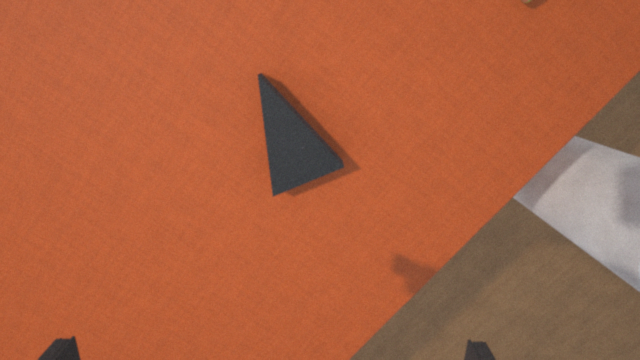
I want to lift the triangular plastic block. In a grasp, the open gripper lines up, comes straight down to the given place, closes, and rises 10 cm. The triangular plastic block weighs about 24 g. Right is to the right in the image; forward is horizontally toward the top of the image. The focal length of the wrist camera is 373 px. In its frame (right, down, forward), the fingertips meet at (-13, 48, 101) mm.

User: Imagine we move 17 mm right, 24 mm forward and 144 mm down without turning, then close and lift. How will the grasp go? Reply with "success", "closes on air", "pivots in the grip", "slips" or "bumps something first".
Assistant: success
